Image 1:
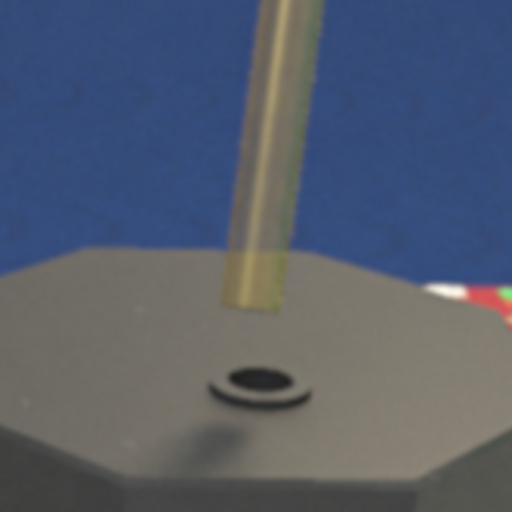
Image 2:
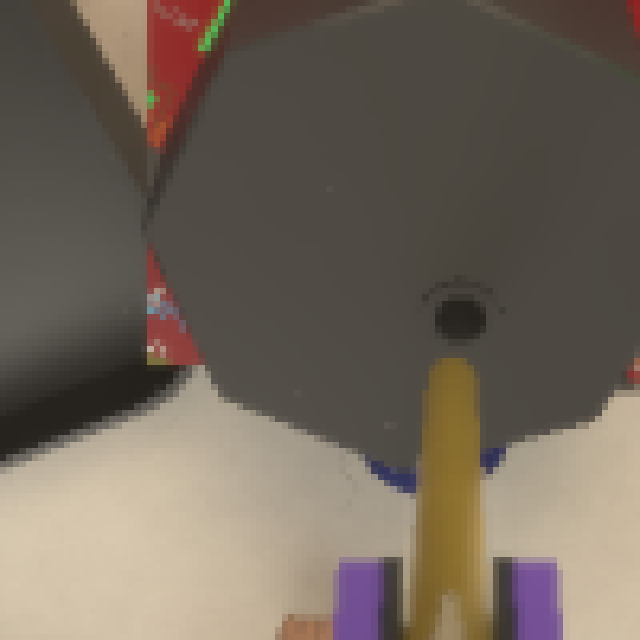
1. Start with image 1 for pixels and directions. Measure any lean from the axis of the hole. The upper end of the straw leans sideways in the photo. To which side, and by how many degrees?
Right, 3°
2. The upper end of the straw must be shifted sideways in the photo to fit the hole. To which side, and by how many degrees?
Left, 3°
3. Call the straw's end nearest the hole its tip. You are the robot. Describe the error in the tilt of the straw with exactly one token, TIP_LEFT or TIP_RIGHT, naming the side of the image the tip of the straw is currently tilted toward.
TIP_LEFT
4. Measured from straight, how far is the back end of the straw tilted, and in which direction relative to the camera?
24°, away from the camera
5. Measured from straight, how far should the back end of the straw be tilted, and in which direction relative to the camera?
24°, toward the camera
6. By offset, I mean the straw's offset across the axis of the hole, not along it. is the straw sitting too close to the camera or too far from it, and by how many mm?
too close to the camera, 3.7 mm
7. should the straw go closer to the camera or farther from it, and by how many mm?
farther from the camera, 3.7 mm
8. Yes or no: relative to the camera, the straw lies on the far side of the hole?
No
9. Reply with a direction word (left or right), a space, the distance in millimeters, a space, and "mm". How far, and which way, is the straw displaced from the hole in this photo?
left 1.8 mm
